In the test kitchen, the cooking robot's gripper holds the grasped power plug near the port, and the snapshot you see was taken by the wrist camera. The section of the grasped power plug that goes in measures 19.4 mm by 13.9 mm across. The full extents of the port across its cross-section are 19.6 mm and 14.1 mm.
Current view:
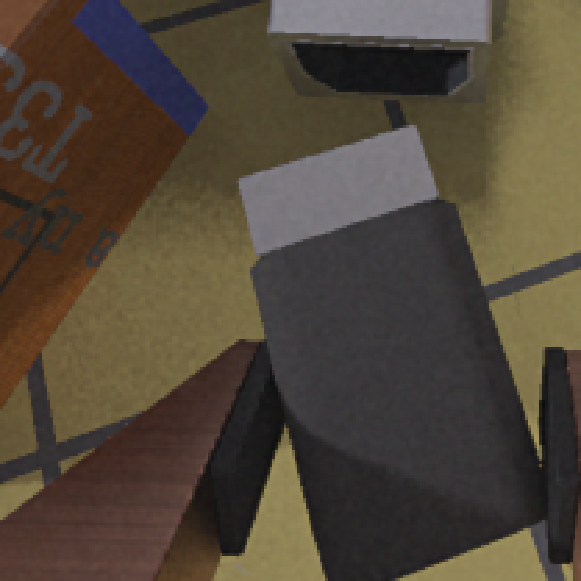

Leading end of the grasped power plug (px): [337, 167]
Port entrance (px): [386, 71]
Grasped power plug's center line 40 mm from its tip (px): [444, 538]
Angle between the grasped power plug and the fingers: 51°
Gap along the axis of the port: 12 mm
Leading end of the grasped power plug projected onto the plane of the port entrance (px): [347, 73]
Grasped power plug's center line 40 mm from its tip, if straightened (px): [297, 564]

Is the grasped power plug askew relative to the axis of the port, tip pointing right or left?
Left

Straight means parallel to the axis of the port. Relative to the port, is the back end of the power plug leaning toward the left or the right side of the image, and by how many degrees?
Toward the right side, 20 degrees

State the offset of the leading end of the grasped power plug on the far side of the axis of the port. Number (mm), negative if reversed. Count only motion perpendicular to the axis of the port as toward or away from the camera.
2

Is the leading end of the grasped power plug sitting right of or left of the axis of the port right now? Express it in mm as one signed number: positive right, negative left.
-5

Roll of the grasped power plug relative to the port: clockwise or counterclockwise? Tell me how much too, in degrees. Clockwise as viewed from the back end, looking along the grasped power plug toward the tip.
Counterclockwise, 1°
